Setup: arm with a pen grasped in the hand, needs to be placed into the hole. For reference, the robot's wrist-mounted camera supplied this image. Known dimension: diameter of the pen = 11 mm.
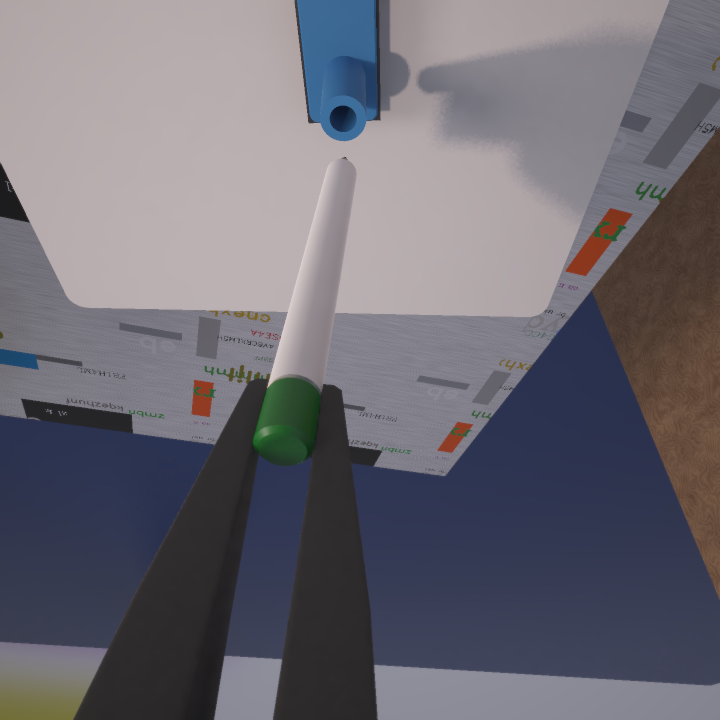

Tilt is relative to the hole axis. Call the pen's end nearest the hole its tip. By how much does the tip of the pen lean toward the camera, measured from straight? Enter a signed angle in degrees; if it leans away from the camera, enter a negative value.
-9°
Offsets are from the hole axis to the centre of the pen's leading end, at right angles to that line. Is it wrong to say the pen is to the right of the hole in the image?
No
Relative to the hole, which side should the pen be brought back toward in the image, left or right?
Left
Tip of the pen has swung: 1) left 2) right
2
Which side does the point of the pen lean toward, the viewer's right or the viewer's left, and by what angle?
The viewer's right, 4°
